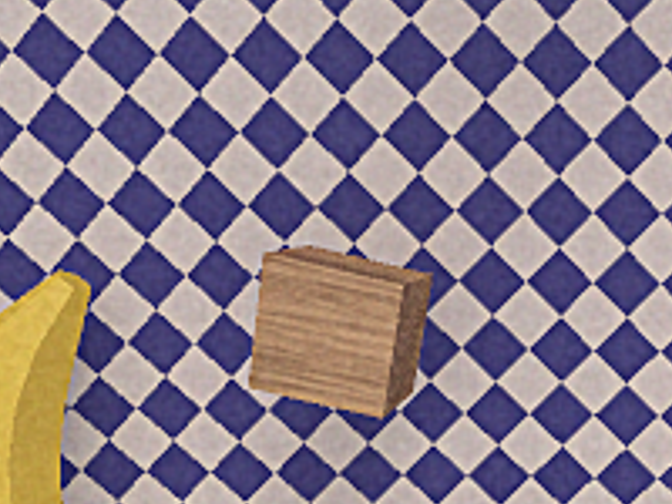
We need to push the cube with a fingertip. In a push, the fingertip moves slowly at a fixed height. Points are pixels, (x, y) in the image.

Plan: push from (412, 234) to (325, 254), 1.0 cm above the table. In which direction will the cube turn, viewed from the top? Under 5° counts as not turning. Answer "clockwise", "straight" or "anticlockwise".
anticlockwise
